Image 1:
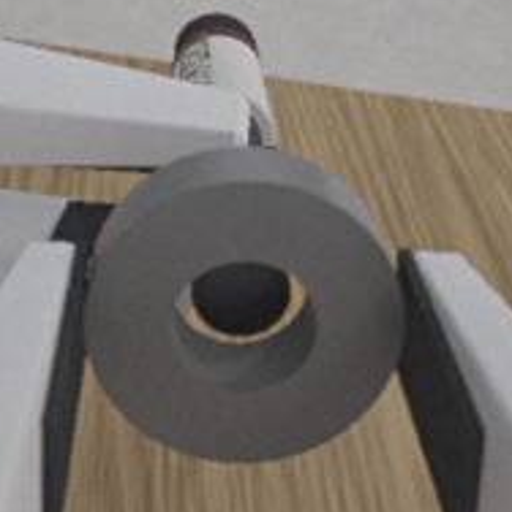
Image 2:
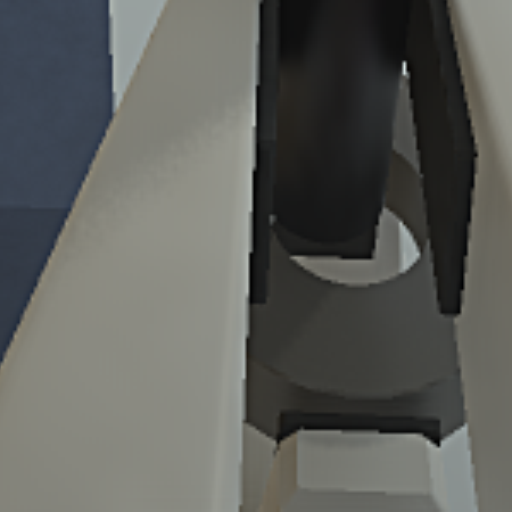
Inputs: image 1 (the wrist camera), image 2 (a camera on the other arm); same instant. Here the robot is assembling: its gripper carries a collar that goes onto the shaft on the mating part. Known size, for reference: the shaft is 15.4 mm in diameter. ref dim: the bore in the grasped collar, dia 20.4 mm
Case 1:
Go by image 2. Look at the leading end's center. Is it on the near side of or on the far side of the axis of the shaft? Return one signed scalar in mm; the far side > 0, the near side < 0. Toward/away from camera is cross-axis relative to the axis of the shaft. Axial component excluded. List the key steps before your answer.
Image 2: leading end at (349, 203), shaft at (323, 184)
Image 1: leading end at (239, 282), shaft at (241, 293)
Let g be the gap along the axis, d the offset away from image 2's camera, and s the offset to the right in image 2
s ≈ 3.4 mm
In image 2 it looks 1.5 mm out along the axis: 0.65 g - 0.76 d + 0.01 s = 1.5
In image 1 it looks -0.1 mm across the axis (right is positive): 1.0 d - 0.02 s = -0.1
Solving: g = 2.2 mm, d = 0.0 mm
Final answer: 0.0

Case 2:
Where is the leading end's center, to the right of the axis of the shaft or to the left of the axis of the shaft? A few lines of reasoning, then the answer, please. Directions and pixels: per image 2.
Leading end at (349, 203), shaft at (323, 184)
Gap along the axis ≈ 2.2 mm
Pushed straight on, it lands at (350, 190)
Its miss has a component of 28.0 px right
Scale that way ≈ 8.25 px/mm
Offset = 28.0 / 8.25 = 3.4 mm
Final answer: right

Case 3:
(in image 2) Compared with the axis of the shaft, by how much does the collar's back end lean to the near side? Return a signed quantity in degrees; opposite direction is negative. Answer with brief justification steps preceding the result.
Leading end at (349, 203)
10 mm back along its center line: (342, 261)
If it were straight, that would be at (342, 262)
The difference has a component of 0.7 px to the far side
At about 7.47 px/mm, that's 0.7 / 7.47 = 0.1 mm
Its back end leans asin(0.1 / 10) = 1° that way, so its leading end points to the near side
Final answer: -1

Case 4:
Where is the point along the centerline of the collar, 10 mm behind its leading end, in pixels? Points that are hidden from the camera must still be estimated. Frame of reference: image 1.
(244, 325)

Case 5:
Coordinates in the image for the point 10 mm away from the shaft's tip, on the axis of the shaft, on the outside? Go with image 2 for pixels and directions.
(316, 244)

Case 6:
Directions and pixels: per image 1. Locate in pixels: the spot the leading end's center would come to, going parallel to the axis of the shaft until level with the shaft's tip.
(238, 273)
